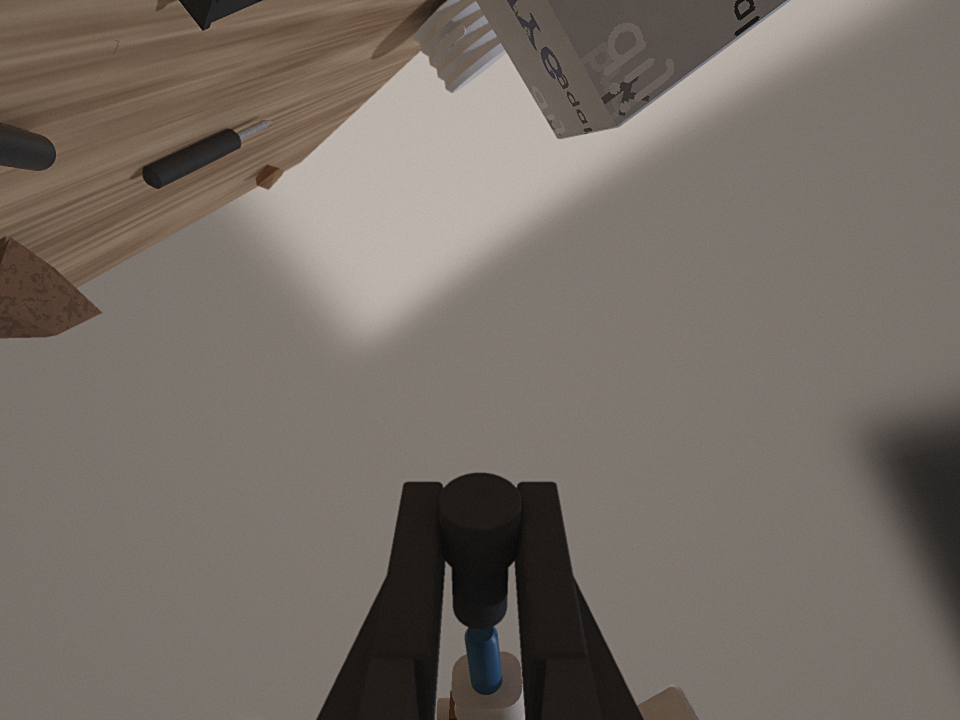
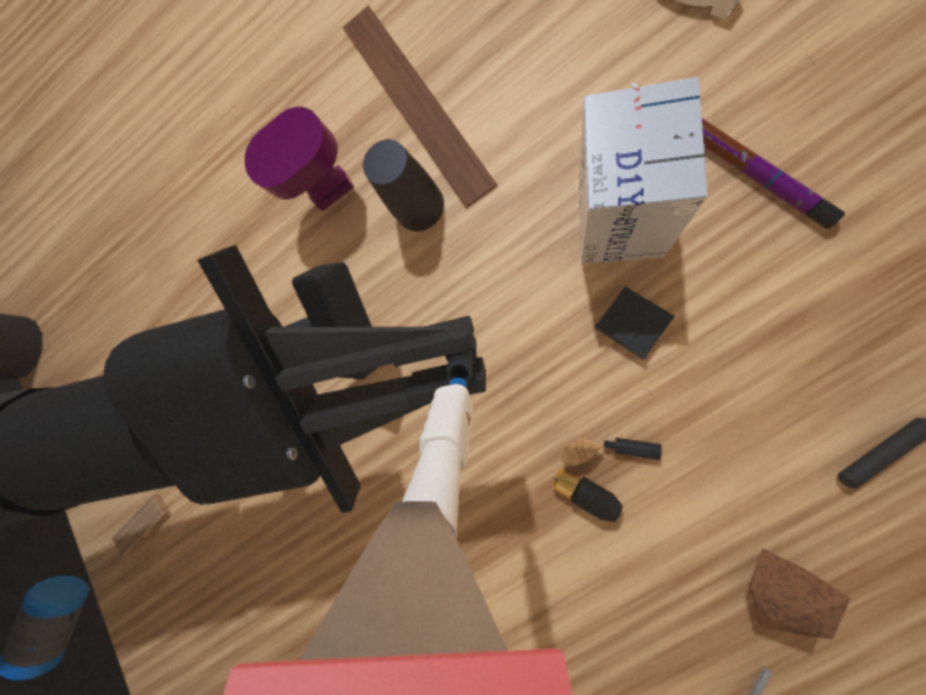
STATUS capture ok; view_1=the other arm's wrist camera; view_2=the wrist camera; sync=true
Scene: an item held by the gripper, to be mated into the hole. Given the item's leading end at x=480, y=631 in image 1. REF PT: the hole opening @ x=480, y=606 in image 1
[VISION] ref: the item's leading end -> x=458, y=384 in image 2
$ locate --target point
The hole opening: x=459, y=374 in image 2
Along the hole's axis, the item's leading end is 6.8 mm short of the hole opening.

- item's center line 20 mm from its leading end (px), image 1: x=489, y=701
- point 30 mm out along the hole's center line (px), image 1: x=480, y=708
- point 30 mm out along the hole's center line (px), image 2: x=453, y=427
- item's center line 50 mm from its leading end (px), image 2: x=434, y=487
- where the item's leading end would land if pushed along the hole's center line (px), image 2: x=459, y=373
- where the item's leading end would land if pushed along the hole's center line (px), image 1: x=480, y=605
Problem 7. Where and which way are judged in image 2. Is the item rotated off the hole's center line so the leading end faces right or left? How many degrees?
right, 4°
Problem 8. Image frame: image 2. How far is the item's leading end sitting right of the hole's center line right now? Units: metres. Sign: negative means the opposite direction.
0.000
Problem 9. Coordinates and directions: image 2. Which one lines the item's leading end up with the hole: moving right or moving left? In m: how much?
0.000 m
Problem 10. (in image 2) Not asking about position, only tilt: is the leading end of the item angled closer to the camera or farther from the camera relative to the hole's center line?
farther
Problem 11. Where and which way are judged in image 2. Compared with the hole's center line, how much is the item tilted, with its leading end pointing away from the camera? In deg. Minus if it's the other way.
4
